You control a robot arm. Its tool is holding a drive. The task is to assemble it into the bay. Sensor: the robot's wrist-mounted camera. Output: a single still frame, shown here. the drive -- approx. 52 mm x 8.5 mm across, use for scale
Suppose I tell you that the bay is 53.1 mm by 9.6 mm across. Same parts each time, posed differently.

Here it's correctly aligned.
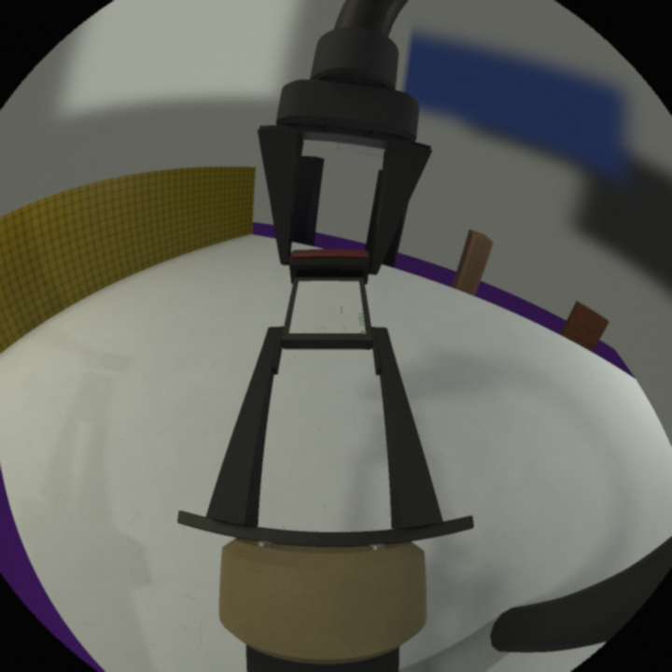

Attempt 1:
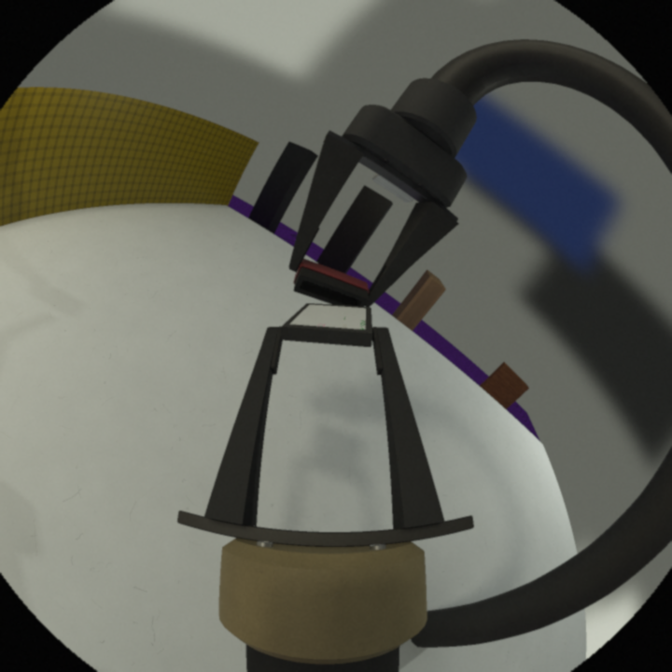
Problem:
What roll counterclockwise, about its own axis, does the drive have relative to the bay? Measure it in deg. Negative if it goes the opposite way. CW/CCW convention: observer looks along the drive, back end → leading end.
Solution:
24
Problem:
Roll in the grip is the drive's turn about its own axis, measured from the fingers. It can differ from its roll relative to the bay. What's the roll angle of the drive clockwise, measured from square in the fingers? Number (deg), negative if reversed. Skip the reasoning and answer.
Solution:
2
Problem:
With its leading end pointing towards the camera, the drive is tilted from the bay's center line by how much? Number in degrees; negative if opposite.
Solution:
-27
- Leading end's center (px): [338, 310]
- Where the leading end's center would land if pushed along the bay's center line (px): [337, 297]
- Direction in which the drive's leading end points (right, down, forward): [0.13, -0.35, 0.93]

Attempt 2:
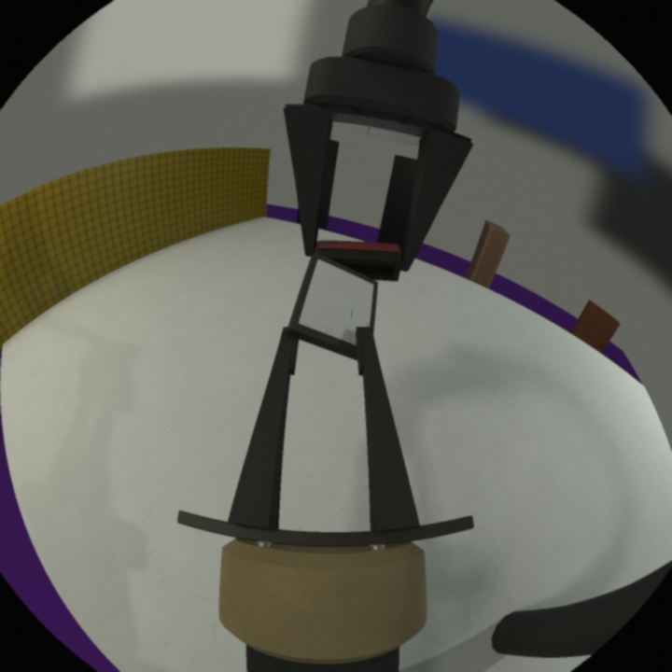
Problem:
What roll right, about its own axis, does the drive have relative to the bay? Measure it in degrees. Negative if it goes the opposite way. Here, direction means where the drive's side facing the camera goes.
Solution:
26
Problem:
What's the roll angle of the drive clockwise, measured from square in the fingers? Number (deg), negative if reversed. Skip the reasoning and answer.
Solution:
25
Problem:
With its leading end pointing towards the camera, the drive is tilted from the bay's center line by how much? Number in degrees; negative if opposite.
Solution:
9
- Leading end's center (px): [345, 270]
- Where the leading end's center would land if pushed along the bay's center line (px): [345, 268]
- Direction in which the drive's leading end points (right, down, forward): [0.16, -0.86, 0.49]

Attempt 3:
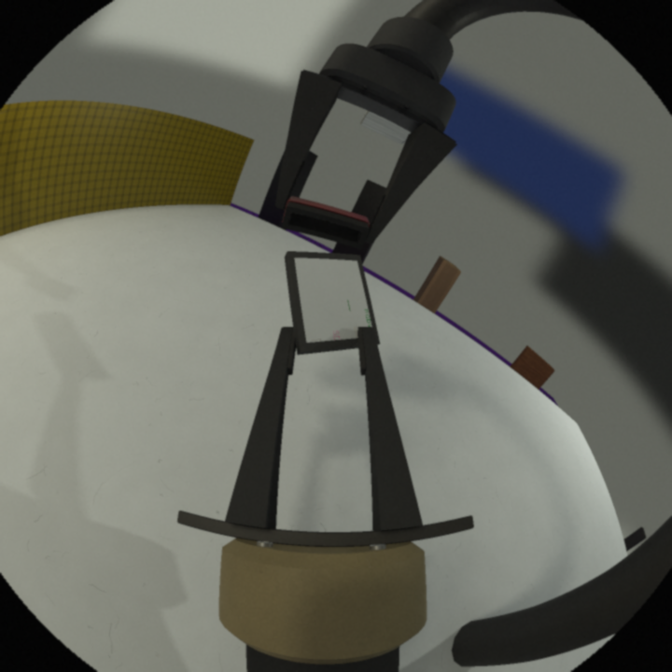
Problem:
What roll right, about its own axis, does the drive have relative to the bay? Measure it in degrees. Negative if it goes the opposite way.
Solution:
3
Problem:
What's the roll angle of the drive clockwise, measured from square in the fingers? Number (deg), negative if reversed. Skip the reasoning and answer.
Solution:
23
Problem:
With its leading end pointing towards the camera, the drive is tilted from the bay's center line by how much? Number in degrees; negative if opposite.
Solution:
32
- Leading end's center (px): [323, 255]
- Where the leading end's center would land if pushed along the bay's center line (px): [324, 241]
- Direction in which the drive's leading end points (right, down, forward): [-0.17, -0.97, 0.18]

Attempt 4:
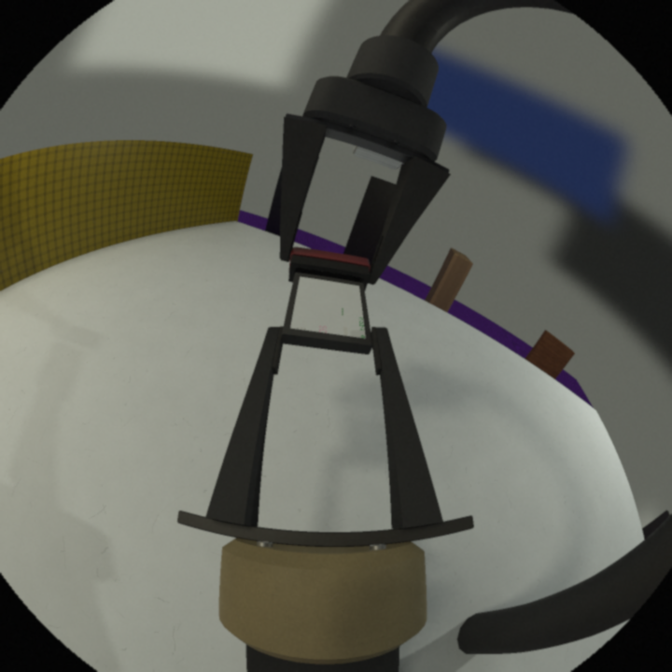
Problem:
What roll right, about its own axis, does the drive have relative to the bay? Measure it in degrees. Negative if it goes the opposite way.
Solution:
0
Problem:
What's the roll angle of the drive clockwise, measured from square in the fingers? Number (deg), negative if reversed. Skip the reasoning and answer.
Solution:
11
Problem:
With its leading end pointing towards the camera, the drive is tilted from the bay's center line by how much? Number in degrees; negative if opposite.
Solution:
0
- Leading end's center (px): [329, 282]
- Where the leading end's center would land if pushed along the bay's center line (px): [329, 277]
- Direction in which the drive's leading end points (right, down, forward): [0.00, -0.74, 0.68]

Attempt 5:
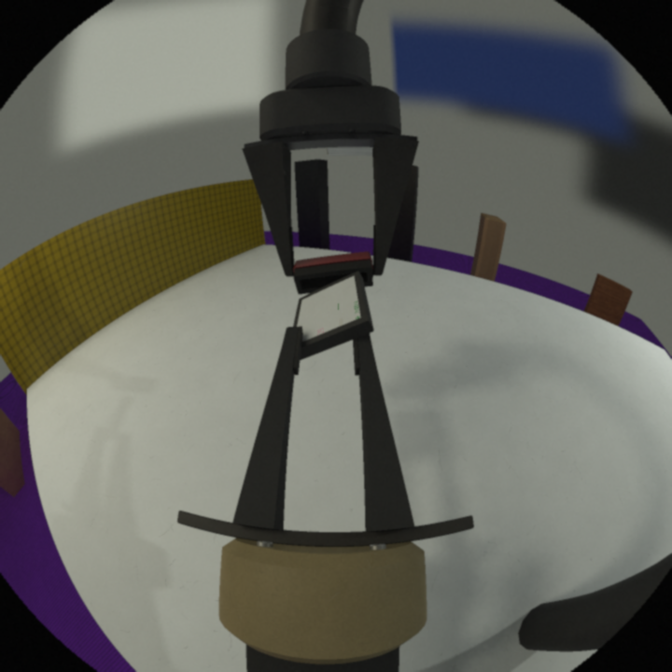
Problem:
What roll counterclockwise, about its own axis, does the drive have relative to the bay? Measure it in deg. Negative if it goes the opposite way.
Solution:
19
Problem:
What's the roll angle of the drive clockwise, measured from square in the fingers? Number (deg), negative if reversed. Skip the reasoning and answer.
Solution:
-28
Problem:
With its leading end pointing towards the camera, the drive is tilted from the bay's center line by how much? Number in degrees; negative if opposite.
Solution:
-7
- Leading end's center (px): [330, 289]
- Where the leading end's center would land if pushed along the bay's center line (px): [330, 283]
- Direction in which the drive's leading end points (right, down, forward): [0.00, -0.64, 0.76]

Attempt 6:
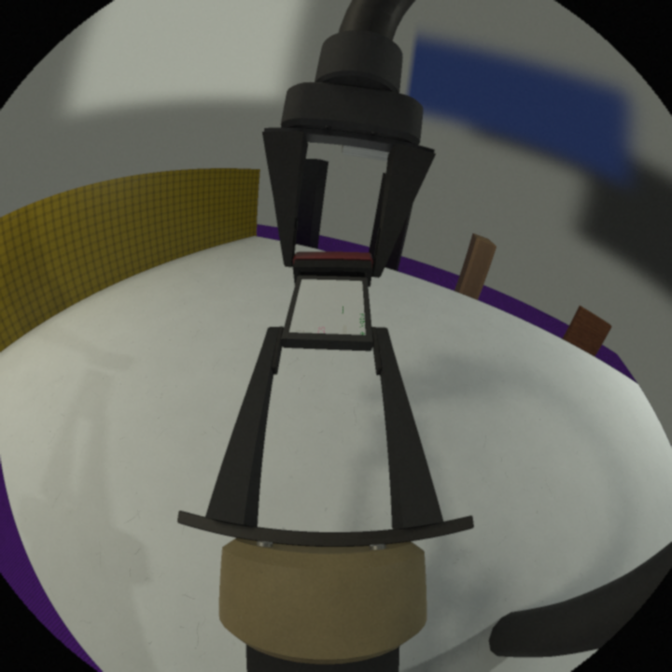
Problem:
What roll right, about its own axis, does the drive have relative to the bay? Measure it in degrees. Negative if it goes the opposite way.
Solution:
0
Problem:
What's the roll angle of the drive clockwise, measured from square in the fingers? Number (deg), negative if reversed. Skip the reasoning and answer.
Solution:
0
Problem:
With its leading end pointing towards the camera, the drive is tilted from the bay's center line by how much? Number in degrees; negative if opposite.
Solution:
2
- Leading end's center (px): [332, 280]
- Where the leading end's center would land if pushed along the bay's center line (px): [332, 273]
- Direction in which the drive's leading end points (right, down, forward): [0.04, -0.75, 0.66]

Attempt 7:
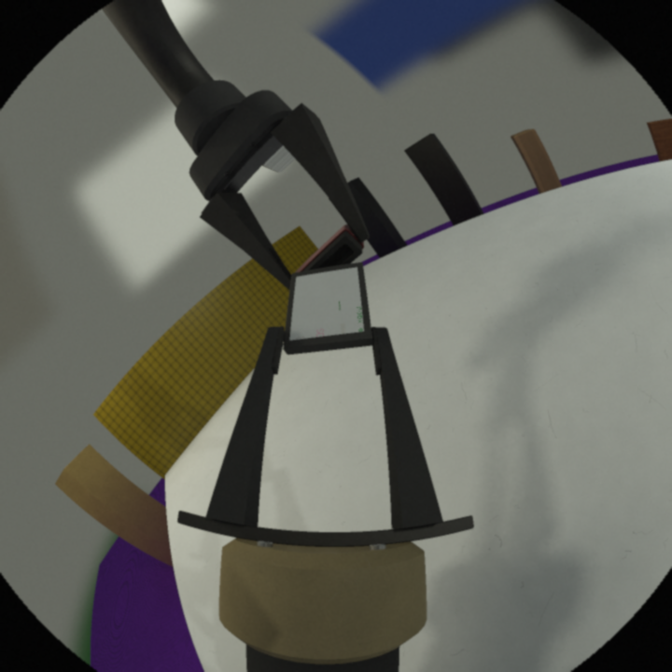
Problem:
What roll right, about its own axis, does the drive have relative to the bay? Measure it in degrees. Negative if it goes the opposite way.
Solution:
35
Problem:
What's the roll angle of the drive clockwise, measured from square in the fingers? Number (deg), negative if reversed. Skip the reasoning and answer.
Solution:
-11
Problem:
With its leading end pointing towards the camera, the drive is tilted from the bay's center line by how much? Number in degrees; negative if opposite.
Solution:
14
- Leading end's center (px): [327, 271]
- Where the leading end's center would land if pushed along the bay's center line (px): [327, 269]
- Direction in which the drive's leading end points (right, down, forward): [-0.02, -0.85, 0.52]
